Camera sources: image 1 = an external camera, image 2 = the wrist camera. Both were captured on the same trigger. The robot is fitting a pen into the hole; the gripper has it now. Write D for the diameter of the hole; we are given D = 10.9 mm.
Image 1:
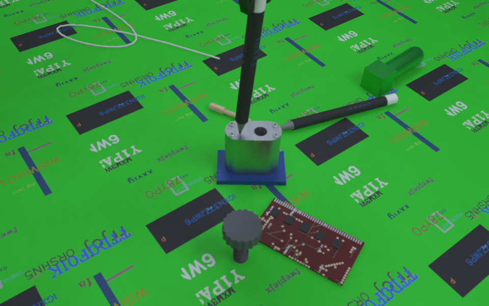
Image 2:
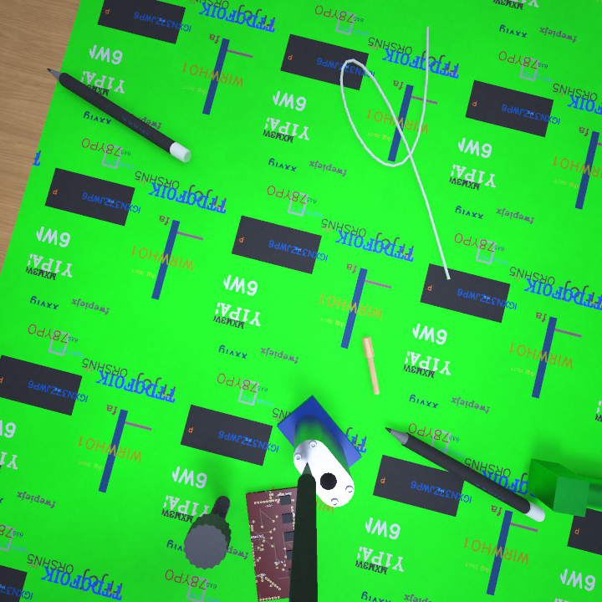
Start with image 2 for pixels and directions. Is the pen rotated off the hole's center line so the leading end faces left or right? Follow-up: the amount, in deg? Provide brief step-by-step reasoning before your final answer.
Leading end at (307, 463)
50 mm back along its center line: (305, 531)
If it were straight, that would be at (309, 520)
The difference has a component of 5.6 px left
At about 2.17 px/mm, that's 5.6 / 2.17 = 2.6 mm
Its tail end leans asin(2.6 / 50) = 3° that way, so its leading end points right
So: Right, 3 degrees

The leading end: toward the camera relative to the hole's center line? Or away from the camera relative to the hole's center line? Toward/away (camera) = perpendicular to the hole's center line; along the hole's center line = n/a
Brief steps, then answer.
Image 2: leading end at (307, 463), hole at (328, 481)
Image 1: leading end at (239, 133), hole at (260, 131)
Let g be the gap along the axis, d the offset away from image 2's camera, and s the offset to the right in image 2
s ≈ -12.0 mm
In image 2 it looks -11.4 mm out along the axis: 0.51 g + 0.86 d + 0.05 s = -11.4
In image 1 it looks -3.0 mm out along the axis: 0.72 g - 0.33 d + 0.61 s = -3.0
Solving: g = 0.2 mm, d = -12.7 mm
So: Toward

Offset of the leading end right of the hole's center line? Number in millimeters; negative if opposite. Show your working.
Leading end at (307, 463), hole at (328, 481)
Gap along the axis ≈ 0.2 mm
Pushed straight in, it lands at (307, 463)
Its miss has a component of 18.9 px left
Scale that way ≈ 1.58 px/mm
Offset = 18.9 / 1.58 = 12.0 mm
So: -12.0

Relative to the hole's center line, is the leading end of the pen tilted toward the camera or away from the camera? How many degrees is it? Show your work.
If it were straight, the pen would be seen about 27° from end-on
It's seen about 34° from end-on
Its tail end leans 34 - 27 = 7° away from the camera, so its leading end points toward the camera
So: Toward, 7 degrees
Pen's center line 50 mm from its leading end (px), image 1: (245, 90)
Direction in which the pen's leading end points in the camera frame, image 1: [-0.10, 0.61, 0.78]
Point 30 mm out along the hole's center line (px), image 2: (333, 514)
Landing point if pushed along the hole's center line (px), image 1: (239, 133)
